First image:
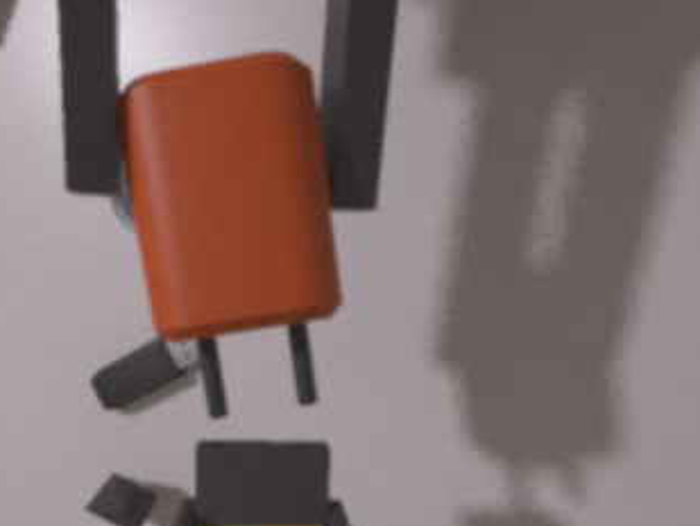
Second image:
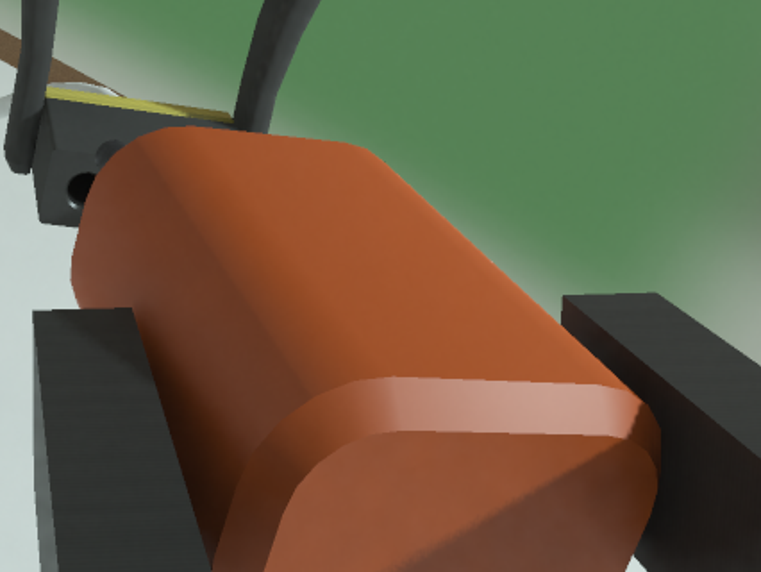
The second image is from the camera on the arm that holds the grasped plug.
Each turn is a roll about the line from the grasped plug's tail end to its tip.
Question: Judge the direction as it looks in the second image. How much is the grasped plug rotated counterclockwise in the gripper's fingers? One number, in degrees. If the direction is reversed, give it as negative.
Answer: -12

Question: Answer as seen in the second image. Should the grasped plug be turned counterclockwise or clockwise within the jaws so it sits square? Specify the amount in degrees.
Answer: counterclockwise, 12°

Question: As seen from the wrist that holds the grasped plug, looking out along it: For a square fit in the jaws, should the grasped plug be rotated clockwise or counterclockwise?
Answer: counterclockwise

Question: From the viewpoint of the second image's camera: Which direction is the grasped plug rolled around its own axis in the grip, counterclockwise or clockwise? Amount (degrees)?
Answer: clockwise, 12°
